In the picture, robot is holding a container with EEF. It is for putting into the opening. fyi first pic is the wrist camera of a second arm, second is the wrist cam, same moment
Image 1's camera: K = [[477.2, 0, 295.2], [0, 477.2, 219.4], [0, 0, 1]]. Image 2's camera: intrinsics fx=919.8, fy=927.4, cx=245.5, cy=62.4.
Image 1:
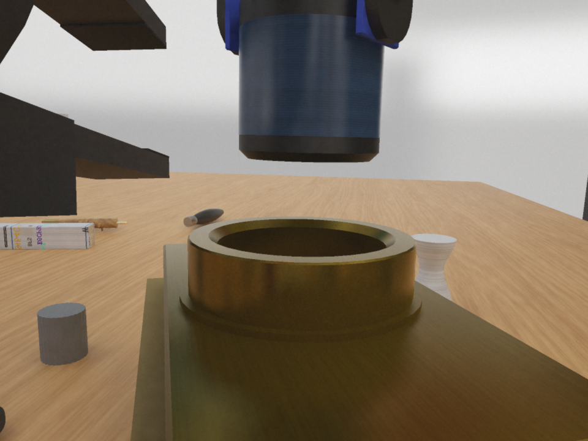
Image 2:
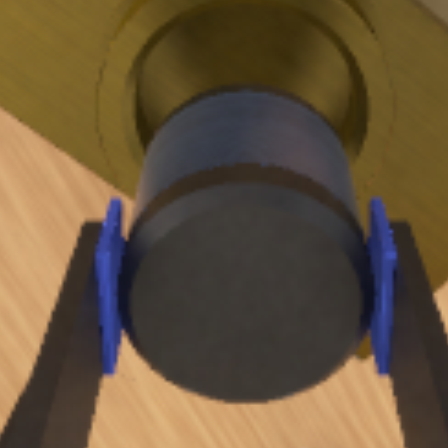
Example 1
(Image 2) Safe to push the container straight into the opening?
Yes. It's lined up and straight, so slide it straight in.
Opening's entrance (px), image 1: (301, 234)
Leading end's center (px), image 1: (308, 159)
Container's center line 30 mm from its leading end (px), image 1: (312, 26)
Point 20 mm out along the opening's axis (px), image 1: (303, 150)
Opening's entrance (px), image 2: (245, 115)
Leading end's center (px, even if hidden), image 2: (245, 173)
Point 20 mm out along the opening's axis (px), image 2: (245, 167)
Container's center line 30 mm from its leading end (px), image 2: (245, 280)
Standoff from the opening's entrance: 18 mm
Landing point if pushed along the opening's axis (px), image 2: (245, 127)
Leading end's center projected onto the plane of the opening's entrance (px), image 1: (306, 232)
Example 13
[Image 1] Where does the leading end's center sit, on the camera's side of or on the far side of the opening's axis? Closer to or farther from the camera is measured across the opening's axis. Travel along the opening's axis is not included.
Far side
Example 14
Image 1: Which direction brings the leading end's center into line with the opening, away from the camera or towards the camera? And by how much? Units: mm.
Towards, 2 mm
